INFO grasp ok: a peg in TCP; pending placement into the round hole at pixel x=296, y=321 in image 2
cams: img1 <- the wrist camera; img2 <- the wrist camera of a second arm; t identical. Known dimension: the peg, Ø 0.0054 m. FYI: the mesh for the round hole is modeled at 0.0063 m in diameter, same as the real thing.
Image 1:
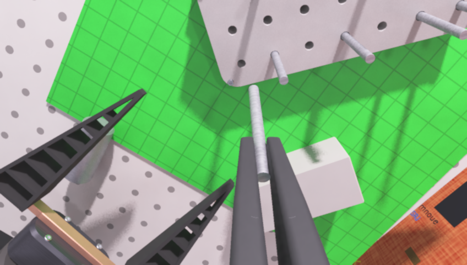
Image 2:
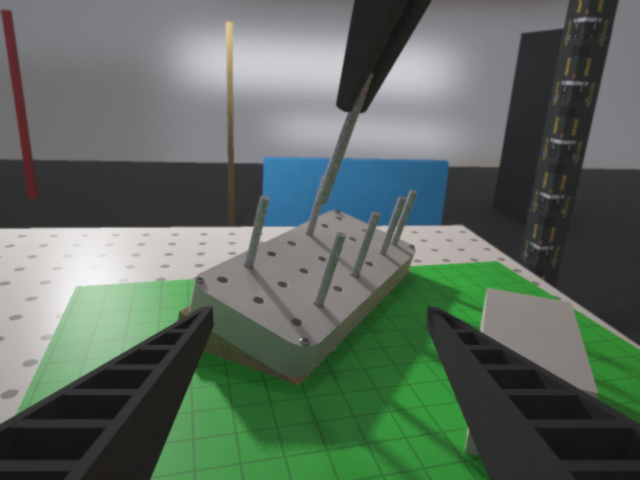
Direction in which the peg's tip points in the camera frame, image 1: [0.00, -0.62, 0.79]
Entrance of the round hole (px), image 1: (241, 63)
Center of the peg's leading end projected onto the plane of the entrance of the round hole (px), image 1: (247, 50)
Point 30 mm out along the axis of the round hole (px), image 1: (242, 80)
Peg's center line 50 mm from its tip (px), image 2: (356, 103)
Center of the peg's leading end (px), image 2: (321, 201)
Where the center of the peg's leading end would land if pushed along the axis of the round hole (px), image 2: (290, 309)
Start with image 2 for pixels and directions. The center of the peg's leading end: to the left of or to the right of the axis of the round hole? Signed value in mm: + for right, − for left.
-5.4
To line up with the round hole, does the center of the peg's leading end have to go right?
Yes
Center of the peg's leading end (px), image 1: (253, 89)
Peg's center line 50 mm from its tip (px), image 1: (260, 151)
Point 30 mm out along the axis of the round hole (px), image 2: (311, 274)
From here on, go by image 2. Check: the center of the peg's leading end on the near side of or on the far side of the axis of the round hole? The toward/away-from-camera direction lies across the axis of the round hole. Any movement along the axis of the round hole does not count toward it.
Far side
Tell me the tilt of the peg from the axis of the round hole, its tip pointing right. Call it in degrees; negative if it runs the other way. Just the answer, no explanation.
-3
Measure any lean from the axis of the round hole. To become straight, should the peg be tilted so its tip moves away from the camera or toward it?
It should be tilted so its tip moves toward the camera.
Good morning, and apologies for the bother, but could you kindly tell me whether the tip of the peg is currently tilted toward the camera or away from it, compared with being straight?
Away
